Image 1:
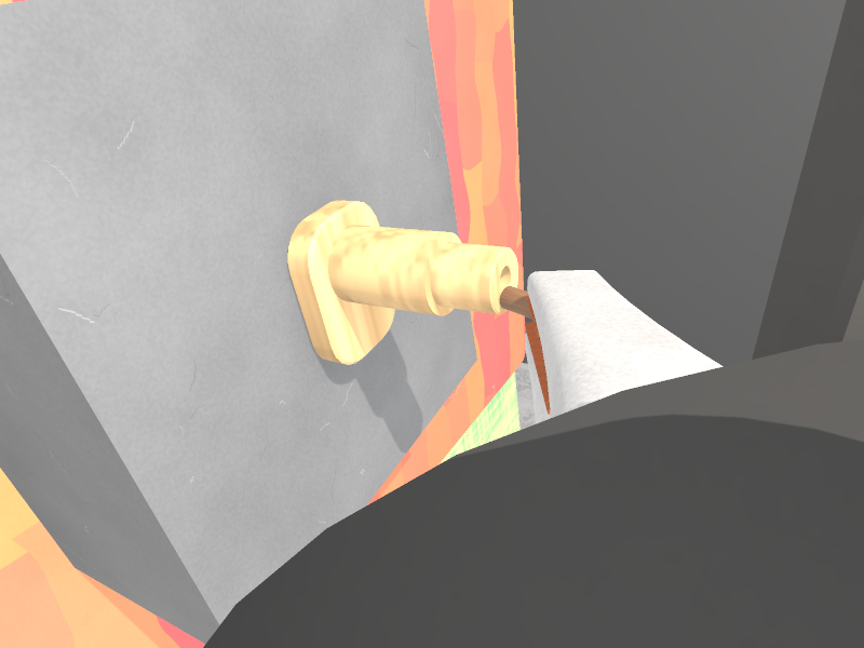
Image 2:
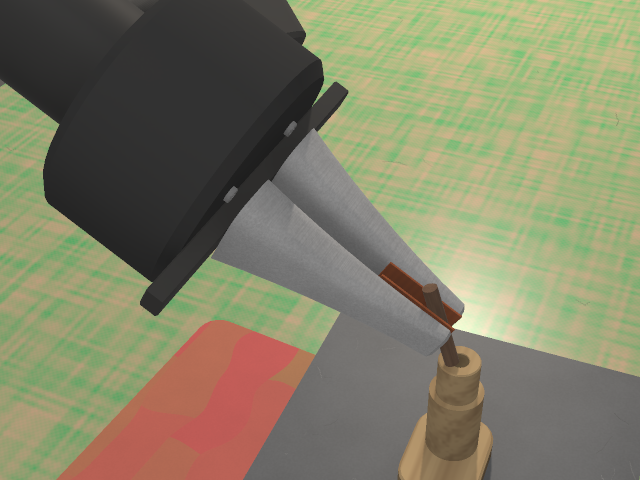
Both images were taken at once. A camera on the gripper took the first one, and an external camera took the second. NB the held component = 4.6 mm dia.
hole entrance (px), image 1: (506, 281)
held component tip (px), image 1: (507, 297)
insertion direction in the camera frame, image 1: [-0.86, -0.14, 0.48]
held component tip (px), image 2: (451, 361)
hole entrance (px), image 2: (459, 360)
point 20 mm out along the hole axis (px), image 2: (464, 312)
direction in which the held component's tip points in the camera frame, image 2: [0.30, 0.83, 0.48]
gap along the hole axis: 1 mm
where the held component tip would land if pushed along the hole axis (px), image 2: (451, 363)
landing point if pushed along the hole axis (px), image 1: (503, 296)

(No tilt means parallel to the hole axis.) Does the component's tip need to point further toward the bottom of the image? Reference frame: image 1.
Yes

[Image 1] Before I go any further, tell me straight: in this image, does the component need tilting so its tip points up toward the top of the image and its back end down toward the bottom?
No

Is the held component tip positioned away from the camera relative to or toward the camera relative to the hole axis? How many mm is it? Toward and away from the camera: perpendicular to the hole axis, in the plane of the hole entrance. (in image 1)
0 mm

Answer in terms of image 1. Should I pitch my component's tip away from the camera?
No.

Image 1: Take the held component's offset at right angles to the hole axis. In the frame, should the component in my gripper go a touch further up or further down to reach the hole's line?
up

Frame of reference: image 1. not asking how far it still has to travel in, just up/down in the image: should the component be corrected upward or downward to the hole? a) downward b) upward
b

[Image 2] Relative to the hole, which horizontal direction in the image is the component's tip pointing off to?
Right

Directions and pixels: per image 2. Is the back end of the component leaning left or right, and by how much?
Left, 17°

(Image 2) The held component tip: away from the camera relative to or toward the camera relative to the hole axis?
toward

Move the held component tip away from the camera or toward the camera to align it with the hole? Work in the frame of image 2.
away
